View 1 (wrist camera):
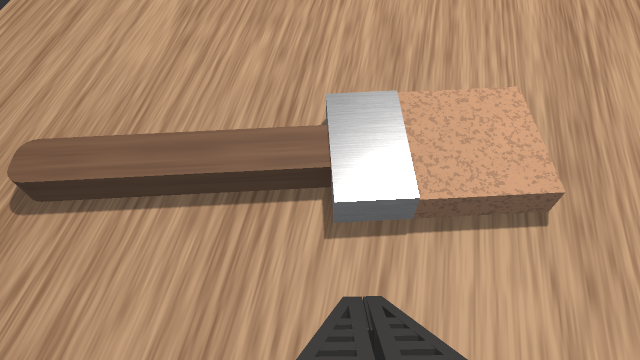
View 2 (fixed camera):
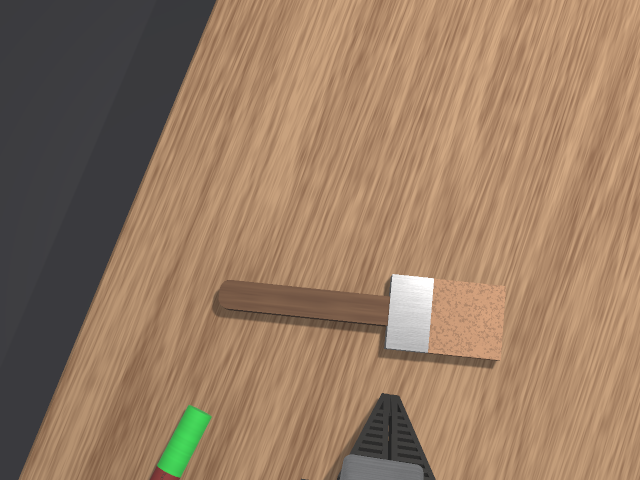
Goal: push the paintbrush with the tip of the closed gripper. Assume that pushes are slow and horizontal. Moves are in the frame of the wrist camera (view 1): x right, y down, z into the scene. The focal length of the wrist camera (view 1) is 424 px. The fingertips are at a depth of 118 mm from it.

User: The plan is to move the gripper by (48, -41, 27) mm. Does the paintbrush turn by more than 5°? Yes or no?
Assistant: Yes

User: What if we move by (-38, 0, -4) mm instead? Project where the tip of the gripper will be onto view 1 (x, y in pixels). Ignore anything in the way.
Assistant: (222, 315)

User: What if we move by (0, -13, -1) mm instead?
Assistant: (362, 265)

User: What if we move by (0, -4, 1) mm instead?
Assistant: (362, 295)
